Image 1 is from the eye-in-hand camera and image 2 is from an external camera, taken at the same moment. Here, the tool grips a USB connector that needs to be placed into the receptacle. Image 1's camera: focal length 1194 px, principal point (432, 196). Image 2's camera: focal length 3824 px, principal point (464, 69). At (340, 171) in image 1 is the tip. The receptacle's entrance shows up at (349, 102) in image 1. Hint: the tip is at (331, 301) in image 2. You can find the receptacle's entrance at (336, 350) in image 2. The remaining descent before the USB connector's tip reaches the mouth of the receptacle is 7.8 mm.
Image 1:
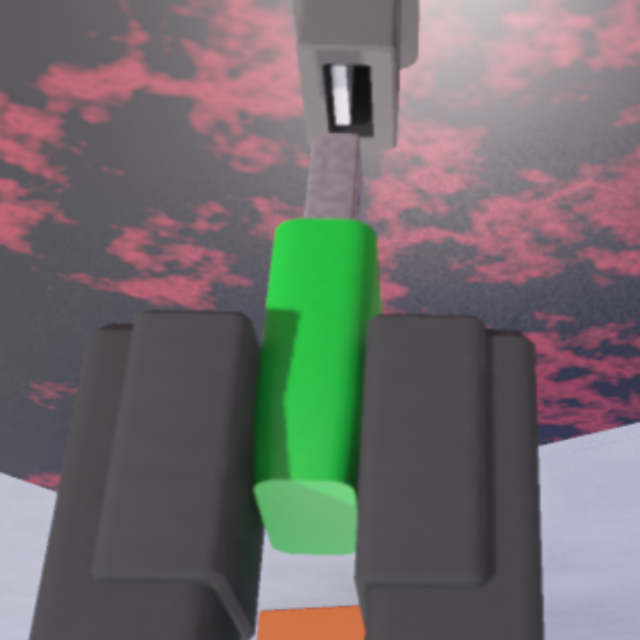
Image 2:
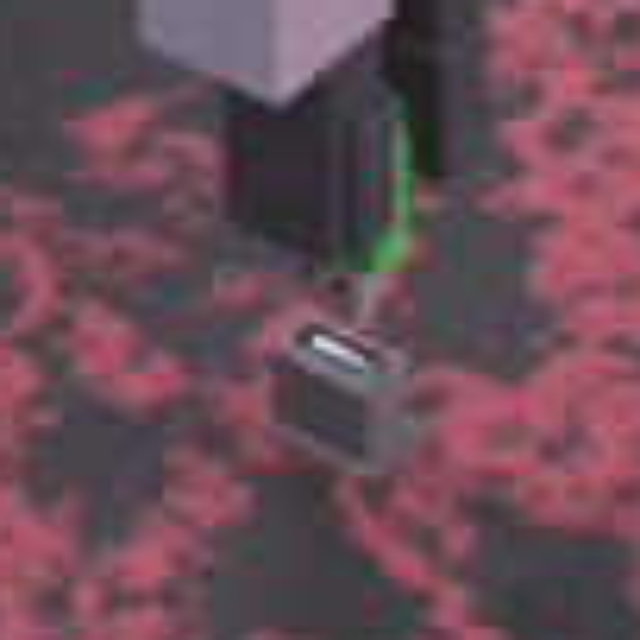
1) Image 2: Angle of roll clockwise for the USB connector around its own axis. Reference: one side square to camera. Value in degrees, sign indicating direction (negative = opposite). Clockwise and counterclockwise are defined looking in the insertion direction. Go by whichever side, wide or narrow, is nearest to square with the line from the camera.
35
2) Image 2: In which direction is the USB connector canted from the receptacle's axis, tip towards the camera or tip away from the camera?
Away
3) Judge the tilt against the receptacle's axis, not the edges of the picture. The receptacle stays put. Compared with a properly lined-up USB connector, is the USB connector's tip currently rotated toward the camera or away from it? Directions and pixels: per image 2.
The tip is rotated 3° away from the camera.
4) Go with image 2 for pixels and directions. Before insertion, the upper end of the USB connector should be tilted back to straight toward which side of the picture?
Left
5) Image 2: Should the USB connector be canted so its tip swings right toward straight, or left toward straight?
Right
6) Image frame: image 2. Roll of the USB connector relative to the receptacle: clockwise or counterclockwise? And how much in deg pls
1 degree counterclockwise
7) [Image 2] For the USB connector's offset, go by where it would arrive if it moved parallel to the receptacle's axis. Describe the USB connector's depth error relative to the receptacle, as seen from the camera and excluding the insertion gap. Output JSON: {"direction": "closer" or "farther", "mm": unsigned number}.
{"direction": "farther", "mm": 1.1}
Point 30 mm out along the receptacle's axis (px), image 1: (329, 371)
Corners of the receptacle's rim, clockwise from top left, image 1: (321, 63), (371, 64), (374, 138), (328, 137)
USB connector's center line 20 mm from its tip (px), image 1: (325, 346)
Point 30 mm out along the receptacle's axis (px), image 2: (332, 176)
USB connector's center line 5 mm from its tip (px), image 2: (333, 273)
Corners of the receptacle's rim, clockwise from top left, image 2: (289, 341), (312, 322), (383, 359), (361, 378)
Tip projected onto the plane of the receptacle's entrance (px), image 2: (332, 345)
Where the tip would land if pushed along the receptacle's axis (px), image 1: (344, 108)
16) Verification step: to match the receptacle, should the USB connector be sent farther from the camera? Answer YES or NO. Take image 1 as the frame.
NO
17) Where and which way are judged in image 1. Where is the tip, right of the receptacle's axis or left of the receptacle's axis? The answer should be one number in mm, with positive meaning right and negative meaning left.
-0.4
